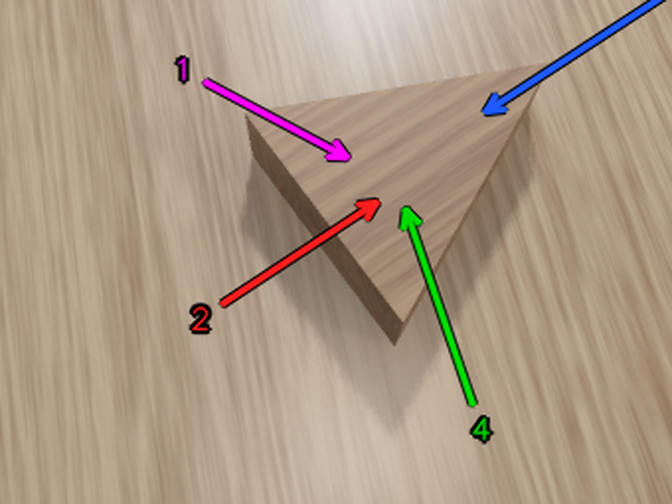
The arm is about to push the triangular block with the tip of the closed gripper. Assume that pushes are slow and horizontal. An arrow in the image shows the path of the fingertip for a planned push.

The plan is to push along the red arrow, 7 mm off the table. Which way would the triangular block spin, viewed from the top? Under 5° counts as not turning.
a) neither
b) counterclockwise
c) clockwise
a

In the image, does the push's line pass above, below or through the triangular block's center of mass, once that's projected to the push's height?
Through it

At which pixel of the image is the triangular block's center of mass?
(397, 179)

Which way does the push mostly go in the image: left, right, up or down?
right
